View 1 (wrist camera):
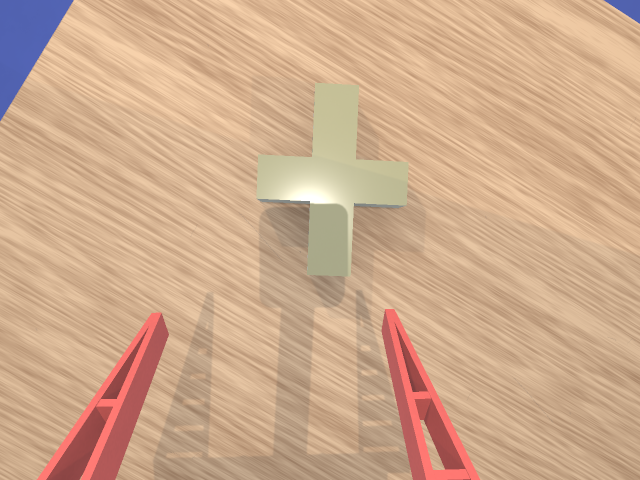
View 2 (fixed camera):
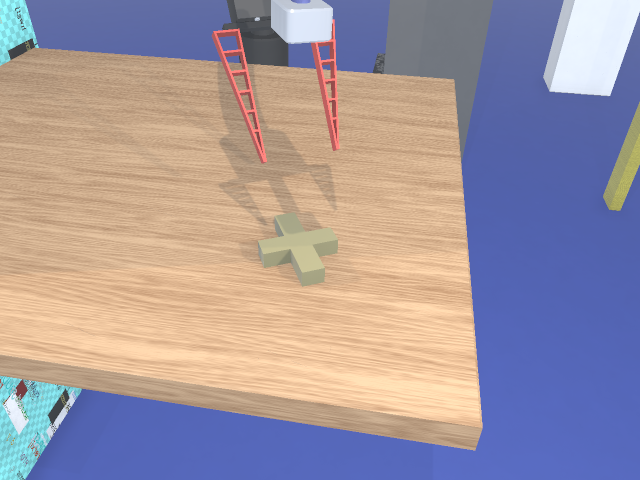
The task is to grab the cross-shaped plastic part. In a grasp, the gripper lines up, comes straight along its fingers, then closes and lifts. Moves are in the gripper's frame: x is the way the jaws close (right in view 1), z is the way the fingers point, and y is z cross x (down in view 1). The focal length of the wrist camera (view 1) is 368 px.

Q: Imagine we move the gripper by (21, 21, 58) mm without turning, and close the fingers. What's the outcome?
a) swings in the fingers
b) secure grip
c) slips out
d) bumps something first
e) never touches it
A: b

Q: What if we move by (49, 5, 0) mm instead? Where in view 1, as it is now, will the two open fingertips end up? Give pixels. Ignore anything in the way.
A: (324, 330) and (531, 327)

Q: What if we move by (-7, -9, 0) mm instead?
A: (134, 303) and (363, 300)

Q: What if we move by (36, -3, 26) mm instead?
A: (286, 260) and (468, 258)

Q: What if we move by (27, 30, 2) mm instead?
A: (261, 375) and (445, 371)
